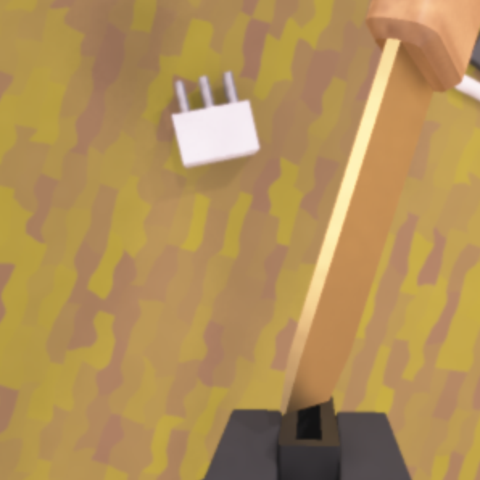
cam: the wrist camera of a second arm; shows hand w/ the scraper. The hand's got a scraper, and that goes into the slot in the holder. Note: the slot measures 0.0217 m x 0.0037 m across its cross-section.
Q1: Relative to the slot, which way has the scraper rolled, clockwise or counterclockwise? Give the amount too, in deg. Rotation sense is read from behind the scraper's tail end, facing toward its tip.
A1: Clockwise, 25°
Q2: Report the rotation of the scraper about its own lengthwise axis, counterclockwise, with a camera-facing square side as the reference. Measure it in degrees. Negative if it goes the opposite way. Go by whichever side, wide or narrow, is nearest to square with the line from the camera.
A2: -21
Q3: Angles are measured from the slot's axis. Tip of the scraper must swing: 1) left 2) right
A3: 2
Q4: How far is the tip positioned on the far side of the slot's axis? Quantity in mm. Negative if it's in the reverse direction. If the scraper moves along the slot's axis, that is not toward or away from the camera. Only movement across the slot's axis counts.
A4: -3
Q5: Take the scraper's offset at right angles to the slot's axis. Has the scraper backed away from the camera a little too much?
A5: No
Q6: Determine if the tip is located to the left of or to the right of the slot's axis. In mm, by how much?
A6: 0 mm
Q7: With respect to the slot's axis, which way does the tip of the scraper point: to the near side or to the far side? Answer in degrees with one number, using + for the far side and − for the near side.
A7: -1
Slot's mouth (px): (309,416)
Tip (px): (306,405)
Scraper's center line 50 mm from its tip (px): (406,87)
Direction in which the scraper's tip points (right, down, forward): [-0.30, 0.95, 0.06]
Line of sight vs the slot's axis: 73°
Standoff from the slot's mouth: 3 mm
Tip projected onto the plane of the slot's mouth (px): (305,421)
